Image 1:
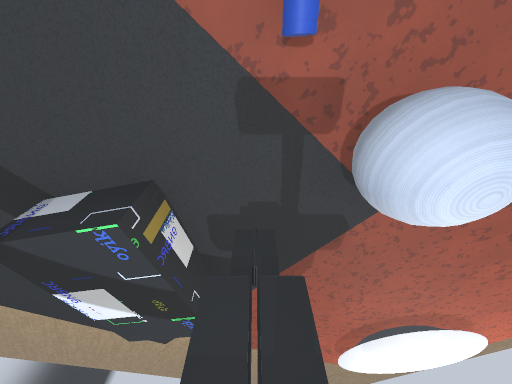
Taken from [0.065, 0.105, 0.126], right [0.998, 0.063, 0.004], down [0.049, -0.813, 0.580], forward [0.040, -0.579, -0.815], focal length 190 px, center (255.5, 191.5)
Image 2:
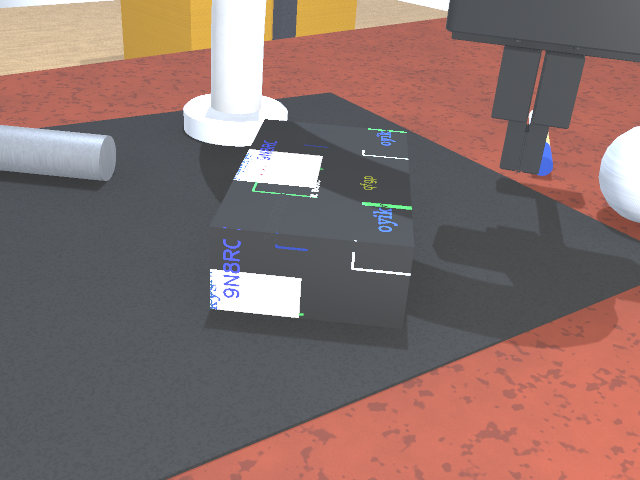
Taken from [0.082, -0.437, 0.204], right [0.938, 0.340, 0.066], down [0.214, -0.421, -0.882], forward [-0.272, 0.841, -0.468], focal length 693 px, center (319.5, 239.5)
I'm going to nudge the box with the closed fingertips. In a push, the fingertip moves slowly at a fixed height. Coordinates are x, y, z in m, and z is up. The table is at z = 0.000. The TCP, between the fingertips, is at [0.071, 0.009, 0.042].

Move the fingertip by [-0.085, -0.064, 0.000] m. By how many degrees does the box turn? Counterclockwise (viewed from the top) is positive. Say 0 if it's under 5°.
0

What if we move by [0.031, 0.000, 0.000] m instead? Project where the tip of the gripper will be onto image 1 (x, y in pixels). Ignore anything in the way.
[302, 239]

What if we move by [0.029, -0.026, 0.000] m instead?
[291, 262]

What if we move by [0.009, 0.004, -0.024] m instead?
[266, 210]

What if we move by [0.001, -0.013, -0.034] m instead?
[254, 217]

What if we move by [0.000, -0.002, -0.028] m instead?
[254, 211]

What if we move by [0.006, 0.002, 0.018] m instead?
[265, 260]
